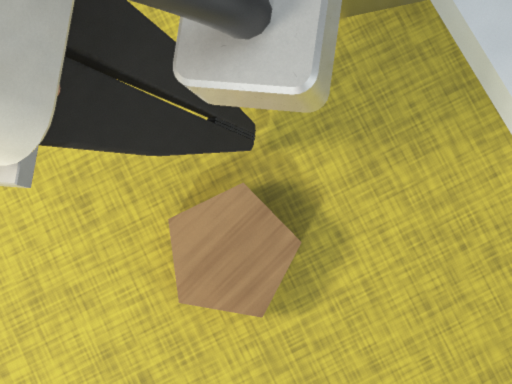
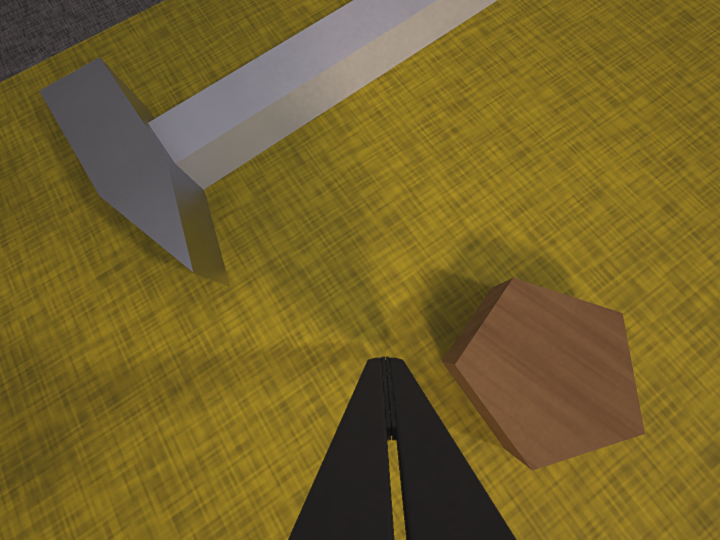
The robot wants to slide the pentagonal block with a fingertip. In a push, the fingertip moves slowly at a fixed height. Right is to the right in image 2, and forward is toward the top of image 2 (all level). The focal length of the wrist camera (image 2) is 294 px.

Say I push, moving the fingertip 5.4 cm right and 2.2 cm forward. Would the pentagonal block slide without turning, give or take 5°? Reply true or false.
false

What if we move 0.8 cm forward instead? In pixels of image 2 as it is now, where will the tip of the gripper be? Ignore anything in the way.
[384, 340]

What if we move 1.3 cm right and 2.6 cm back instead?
[424, 440]
